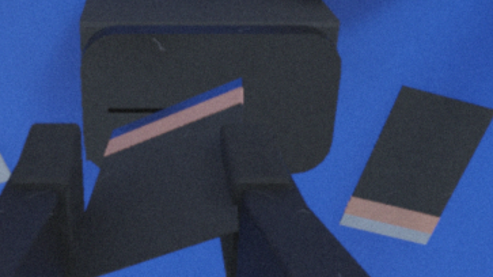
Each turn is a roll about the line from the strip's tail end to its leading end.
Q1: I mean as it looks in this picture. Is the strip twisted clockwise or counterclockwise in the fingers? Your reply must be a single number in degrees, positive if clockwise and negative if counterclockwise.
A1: -28

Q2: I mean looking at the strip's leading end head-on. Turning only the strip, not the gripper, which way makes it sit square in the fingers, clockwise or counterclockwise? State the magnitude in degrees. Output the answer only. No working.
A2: 28 degrees counterclockwise

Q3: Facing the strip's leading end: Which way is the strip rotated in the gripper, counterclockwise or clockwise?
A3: Clockwise
